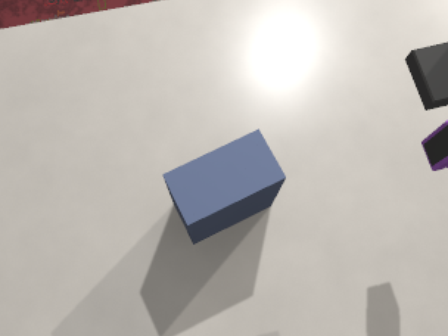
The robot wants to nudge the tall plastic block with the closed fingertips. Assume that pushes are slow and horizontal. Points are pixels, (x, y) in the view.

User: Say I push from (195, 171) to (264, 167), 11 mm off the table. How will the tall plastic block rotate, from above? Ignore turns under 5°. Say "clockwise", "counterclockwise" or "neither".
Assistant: clockwise
